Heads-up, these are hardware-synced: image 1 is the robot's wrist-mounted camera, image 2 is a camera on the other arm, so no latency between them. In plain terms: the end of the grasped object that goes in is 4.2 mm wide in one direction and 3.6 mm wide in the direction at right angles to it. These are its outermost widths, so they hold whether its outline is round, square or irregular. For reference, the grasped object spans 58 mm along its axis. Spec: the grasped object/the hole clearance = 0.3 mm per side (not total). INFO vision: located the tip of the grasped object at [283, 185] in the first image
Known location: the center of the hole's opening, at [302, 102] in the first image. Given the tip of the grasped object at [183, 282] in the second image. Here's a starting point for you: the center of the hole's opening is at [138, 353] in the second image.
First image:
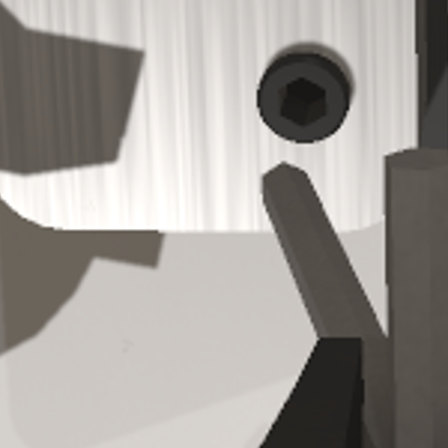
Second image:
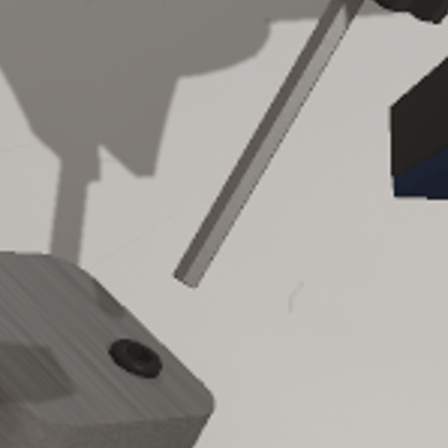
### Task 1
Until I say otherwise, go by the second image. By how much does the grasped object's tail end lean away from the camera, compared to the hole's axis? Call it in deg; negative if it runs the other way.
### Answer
17

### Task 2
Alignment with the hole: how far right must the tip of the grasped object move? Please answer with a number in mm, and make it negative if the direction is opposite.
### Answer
-1.2
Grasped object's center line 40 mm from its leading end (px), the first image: [373, 386]
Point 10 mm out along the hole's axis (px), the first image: [287, 151]
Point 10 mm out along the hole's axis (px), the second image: [167, 295]
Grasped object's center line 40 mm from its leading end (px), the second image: [337, 17]
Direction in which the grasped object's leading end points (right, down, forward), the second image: [-0.50, 0.83, 0.24]
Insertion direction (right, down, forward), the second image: [-0.41, 0.76, 0.51]
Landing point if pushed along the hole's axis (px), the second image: [144, 359]
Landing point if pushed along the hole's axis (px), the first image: [303, 118]
